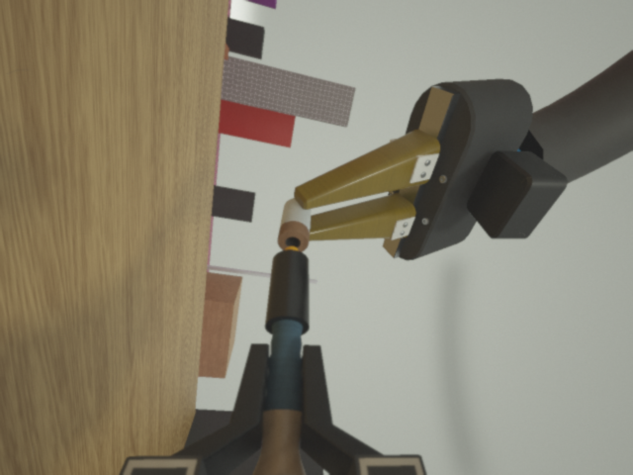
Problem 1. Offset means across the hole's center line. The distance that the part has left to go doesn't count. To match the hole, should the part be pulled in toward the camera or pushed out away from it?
Pushed out

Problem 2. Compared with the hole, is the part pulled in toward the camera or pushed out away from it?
Pulled in

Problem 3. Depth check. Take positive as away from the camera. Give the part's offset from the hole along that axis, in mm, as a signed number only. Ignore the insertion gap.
-2.7

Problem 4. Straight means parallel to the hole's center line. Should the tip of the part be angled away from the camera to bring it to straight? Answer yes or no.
yes

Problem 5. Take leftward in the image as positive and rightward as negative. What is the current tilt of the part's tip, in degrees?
3°

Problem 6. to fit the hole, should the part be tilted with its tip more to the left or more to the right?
right
